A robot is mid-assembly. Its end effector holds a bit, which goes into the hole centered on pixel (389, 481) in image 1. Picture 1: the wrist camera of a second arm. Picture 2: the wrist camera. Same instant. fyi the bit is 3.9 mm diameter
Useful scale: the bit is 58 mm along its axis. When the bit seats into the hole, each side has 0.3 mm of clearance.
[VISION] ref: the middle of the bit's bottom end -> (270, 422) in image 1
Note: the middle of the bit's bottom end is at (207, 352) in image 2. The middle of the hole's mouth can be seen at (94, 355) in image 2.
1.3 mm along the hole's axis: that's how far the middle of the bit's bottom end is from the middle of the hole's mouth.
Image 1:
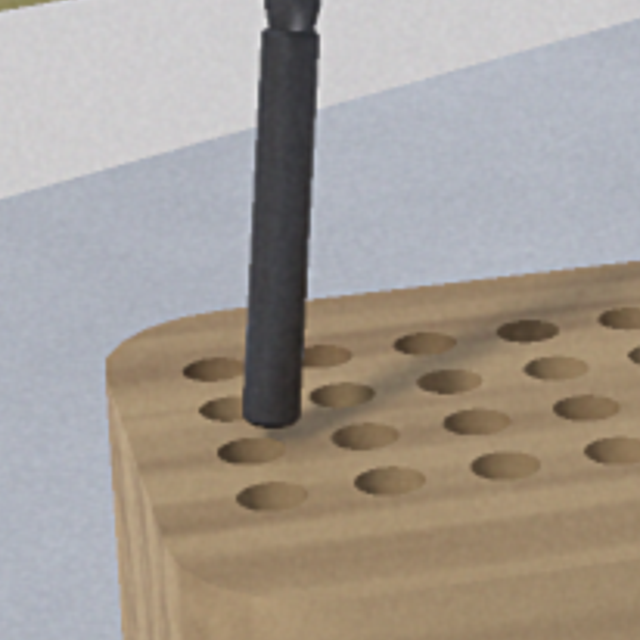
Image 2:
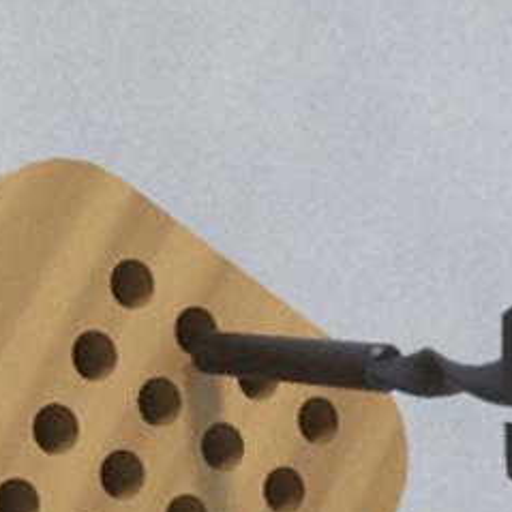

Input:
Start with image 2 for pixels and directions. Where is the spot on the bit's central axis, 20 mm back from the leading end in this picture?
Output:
(342, 364)
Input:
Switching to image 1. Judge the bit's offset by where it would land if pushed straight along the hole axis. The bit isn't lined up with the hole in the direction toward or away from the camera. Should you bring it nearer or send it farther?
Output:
Nearer
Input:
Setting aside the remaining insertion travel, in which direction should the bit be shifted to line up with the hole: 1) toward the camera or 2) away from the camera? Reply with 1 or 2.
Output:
1
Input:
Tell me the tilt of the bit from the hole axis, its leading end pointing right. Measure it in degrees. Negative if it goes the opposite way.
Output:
-6
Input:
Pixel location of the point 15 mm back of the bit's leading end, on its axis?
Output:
(282, 195)
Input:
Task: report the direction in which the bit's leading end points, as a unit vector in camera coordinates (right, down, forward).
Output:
[-0.05, 1.00, 0.07]
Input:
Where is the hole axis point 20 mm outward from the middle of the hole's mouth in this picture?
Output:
(375, 176)
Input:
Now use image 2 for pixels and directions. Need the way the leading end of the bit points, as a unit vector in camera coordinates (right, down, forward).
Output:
[-0.45, -0.10, 0.89]
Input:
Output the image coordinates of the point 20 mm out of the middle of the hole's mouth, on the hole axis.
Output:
(216, 330)
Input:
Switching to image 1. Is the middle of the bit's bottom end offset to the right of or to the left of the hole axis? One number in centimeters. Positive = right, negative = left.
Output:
-0.74
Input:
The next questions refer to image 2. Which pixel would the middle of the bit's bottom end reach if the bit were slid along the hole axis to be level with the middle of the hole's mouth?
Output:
(199, 353)
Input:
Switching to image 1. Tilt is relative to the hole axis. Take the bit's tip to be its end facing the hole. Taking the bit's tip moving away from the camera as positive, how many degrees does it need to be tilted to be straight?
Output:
6°
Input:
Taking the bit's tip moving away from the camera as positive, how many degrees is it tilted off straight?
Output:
-6°
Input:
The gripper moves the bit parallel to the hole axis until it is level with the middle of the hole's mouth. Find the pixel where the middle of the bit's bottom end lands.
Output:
(271, 440)
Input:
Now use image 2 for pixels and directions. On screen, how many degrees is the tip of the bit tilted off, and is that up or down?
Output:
9°, up
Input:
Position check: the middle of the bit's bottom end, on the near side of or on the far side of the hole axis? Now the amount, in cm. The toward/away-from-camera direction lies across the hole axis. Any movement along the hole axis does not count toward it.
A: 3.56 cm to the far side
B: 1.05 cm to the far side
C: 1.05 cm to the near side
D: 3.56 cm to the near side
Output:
B
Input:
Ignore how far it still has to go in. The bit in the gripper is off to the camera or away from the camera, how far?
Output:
Away from the camera, 10.5 mm.
